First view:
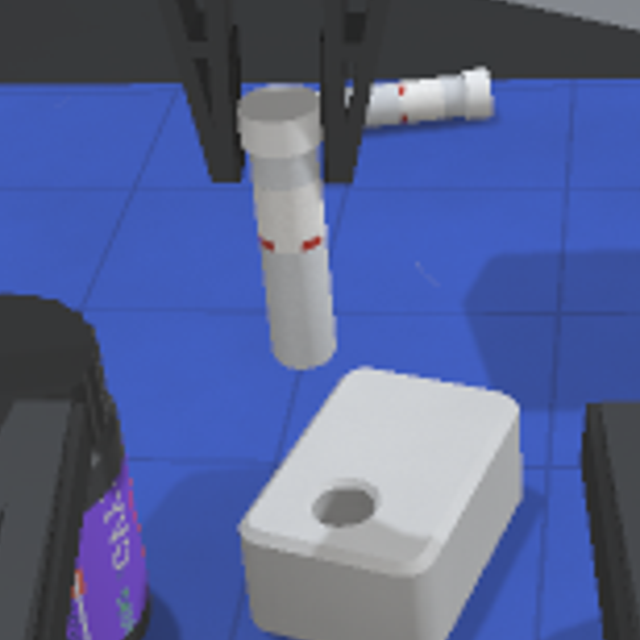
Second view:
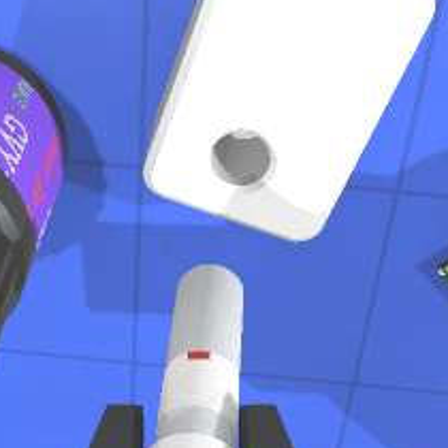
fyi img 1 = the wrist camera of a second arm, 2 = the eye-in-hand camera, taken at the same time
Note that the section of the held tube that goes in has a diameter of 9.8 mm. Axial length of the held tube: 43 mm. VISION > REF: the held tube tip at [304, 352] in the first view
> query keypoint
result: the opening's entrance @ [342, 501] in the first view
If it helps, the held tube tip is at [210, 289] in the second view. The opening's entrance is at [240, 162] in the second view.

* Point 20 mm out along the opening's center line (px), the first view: [333, 403]
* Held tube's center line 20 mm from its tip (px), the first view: [293, 240]
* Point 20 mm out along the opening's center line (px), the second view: [235, 224]
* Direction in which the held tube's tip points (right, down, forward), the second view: [0.07, -0.63, 0.78]
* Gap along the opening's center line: 32 mm
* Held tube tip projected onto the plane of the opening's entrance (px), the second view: [221, 179]
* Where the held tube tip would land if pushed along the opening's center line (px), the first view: [322, 516]
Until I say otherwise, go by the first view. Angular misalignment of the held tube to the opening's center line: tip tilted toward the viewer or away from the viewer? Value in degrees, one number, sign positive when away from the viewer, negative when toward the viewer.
-0.6
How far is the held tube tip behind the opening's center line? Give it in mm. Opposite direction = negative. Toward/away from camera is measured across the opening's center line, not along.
-3
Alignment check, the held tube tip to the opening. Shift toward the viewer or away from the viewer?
Away
